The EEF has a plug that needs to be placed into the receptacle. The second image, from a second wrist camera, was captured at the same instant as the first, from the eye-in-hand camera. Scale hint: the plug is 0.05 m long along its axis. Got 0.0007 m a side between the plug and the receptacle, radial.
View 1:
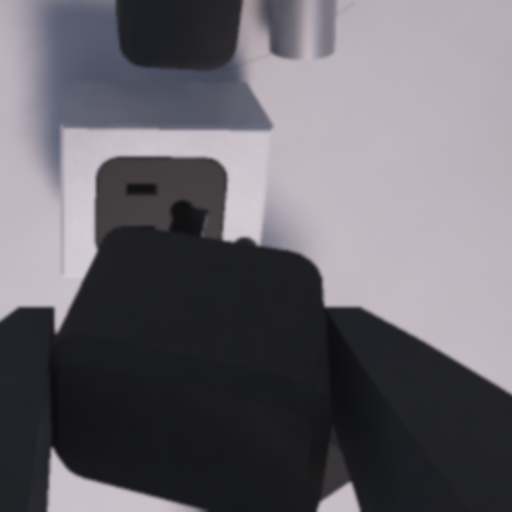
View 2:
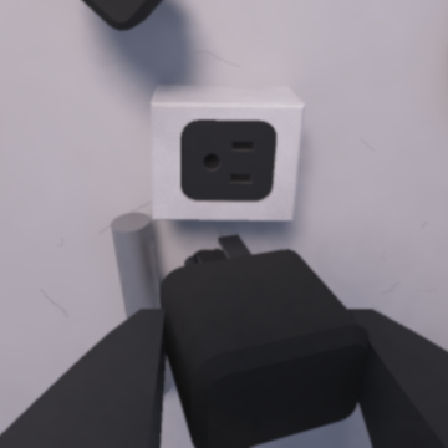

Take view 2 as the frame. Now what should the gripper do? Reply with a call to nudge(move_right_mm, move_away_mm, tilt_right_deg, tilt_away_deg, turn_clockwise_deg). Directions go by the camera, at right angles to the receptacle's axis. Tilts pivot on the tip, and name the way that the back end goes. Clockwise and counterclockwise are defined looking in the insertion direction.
nudge(9.4, -15.0, -16, -3, 1)
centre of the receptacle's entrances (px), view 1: (160, 210)
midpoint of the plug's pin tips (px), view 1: (216, 240)
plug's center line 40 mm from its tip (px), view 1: (186, 391)
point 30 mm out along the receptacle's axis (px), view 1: (172, 284)
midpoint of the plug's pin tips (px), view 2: (210, 258)
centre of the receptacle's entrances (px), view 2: (227, 162)
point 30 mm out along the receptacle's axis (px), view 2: (235, 199)
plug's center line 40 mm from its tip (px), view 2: (267, 362)
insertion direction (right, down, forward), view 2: [0.00, -0.33, 0.94]
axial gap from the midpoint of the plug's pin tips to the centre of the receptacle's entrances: 37.1 mm
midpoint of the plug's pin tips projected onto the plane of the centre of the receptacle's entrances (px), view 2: (206, 202)
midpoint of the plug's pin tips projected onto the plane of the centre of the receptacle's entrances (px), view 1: (191, 156)
